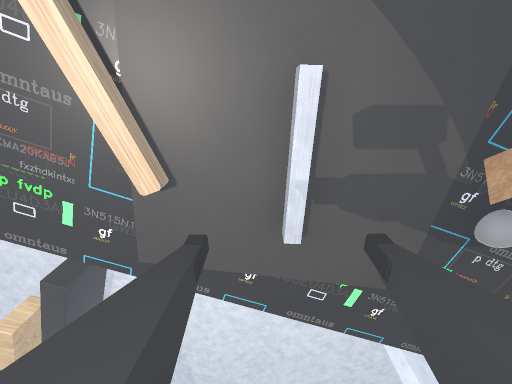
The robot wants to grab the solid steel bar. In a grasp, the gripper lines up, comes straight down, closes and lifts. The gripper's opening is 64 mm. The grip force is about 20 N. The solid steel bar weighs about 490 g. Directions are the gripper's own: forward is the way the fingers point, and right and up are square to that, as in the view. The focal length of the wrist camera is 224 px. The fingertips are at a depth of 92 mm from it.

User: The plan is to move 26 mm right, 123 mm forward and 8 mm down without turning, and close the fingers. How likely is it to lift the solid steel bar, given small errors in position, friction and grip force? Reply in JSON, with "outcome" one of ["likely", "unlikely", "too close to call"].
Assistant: {"outcome": "too close to call"}

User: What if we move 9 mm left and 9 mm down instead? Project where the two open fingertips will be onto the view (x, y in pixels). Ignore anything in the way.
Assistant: (190, 259) and (340, 258)

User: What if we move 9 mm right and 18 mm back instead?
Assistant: (222, 273) and (413, 273)
